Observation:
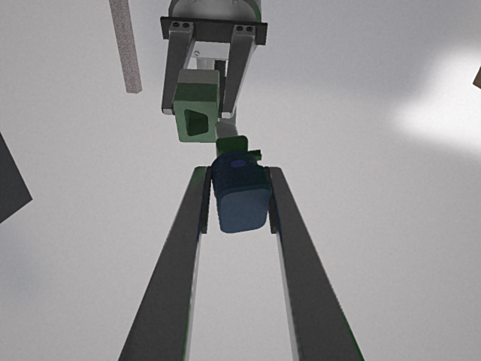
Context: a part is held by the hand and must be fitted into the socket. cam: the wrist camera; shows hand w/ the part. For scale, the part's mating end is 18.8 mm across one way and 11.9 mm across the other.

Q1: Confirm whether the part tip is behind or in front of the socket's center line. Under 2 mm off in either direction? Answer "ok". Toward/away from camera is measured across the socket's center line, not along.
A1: in front
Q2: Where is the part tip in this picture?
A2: [225, 131]
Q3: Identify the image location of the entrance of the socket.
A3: [196, 123]
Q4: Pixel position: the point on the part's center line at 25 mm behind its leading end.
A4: [232, 163]
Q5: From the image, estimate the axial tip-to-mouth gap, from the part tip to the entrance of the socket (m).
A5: 0.0081
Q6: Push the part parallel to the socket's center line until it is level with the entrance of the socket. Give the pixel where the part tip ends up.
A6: [225, 122]
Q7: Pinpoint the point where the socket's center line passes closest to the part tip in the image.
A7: [195, 132]
